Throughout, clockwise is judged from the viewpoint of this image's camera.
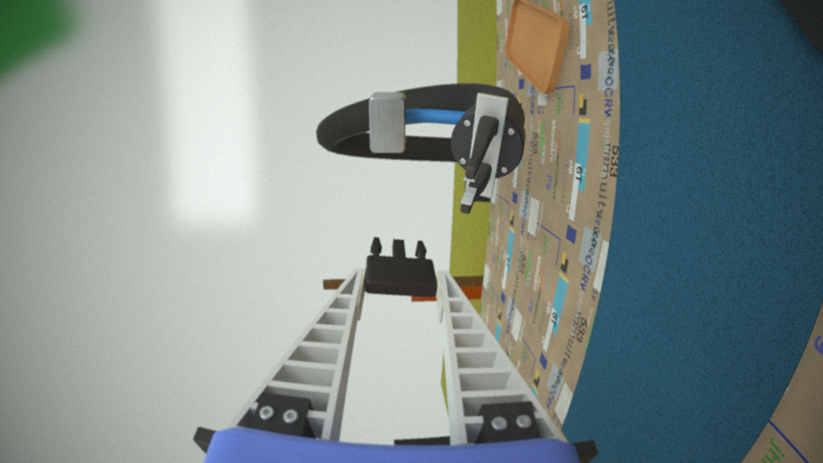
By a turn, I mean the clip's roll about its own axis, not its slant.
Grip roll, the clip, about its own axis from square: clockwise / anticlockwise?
clockwise

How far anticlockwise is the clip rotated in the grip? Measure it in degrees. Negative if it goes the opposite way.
-7
